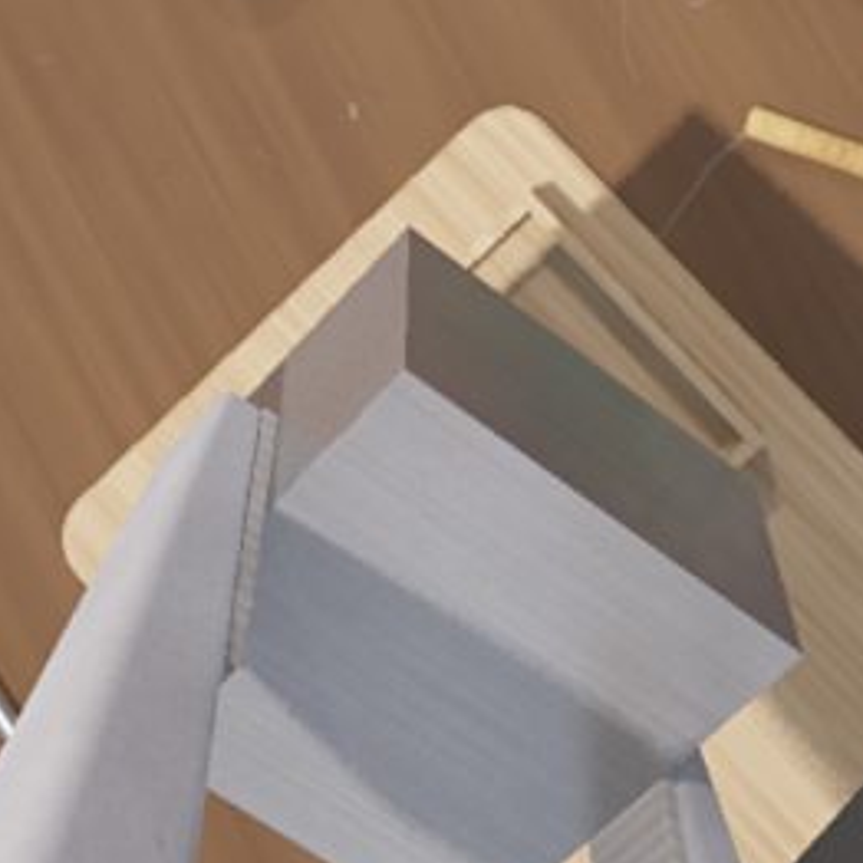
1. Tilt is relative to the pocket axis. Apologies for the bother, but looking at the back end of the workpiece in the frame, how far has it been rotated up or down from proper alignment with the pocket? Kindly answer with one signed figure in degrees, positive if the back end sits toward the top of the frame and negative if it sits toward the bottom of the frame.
-24°
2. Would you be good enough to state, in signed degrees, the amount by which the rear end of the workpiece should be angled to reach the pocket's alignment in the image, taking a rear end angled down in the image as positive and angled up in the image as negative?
-24°
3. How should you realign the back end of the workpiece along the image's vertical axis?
Tilt it up
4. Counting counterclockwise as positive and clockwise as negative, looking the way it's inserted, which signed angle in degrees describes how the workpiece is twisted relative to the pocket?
4°
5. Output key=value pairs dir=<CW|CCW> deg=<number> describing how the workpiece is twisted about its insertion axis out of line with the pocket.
dir=CCW deg=4
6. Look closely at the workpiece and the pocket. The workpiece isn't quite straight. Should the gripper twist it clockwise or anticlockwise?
clockwise
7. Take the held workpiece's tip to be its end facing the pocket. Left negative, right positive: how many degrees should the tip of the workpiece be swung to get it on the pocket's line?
7°
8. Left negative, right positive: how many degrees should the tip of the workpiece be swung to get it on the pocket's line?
7°
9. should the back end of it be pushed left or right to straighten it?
left
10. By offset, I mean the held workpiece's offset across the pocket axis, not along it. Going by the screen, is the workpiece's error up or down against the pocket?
The error is up on the screen.
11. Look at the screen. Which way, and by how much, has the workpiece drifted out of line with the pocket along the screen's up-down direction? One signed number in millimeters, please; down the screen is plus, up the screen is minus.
-11.5 mm
